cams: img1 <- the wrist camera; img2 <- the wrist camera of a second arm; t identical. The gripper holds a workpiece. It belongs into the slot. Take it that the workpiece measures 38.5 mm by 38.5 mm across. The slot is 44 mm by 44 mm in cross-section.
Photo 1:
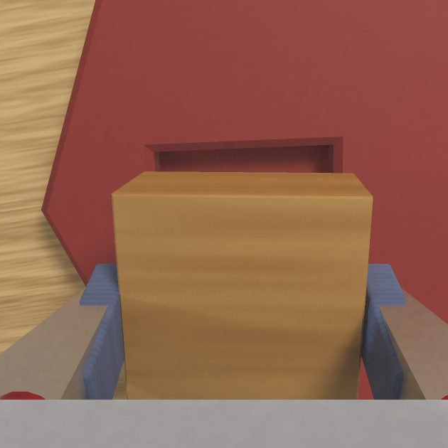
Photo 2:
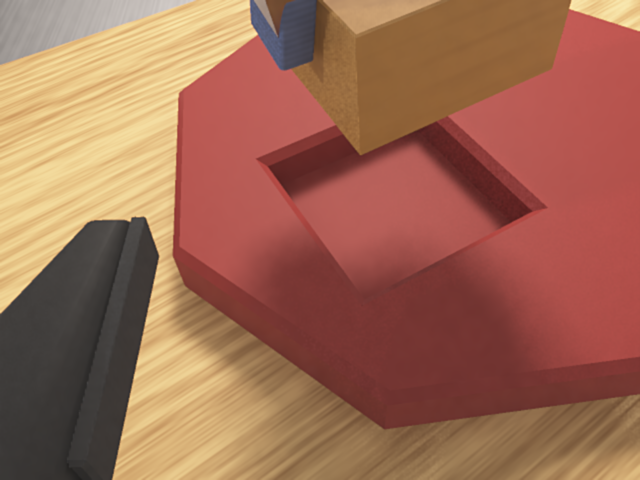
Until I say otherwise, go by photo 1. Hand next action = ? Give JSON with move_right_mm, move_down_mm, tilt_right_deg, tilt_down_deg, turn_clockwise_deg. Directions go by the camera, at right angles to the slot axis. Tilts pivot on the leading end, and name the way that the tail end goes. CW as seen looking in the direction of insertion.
{"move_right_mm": 0.1, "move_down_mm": 2.1, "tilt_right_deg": 3, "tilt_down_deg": 0, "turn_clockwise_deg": -2}
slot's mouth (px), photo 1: (246,237)
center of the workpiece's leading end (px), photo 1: (247,270)
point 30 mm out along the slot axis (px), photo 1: (247,275)
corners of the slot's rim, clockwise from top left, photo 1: (152,152), (334,145), (332,314), (167,320)
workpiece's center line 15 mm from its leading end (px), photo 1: (243,298)
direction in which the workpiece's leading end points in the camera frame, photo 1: [0.05, -0.32, 0.95]
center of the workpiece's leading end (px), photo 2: (398,52)
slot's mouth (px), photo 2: (394,182)
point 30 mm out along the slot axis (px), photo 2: (403,74)
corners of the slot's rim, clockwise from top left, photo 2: (266,160), (417,96), (534,205), (364,294)
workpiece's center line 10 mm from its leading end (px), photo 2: (400,4)
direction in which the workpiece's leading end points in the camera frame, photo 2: [0.09, 0.58, 0.81]
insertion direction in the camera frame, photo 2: [0.05, 0.61, 0.79]
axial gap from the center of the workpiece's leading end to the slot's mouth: 34 mm
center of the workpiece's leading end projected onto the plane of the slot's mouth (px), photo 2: (389,176)
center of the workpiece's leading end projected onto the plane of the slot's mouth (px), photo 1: (246,229)
